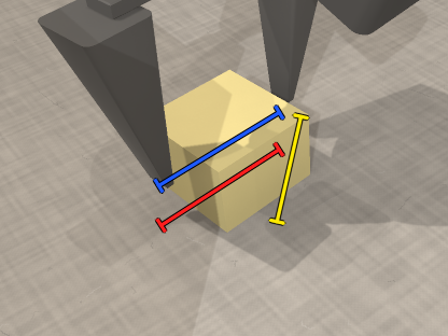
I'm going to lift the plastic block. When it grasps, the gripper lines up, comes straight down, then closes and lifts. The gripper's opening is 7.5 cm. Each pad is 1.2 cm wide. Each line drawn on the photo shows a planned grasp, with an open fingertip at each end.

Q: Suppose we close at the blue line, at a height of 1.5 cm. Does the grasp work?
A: Yes.
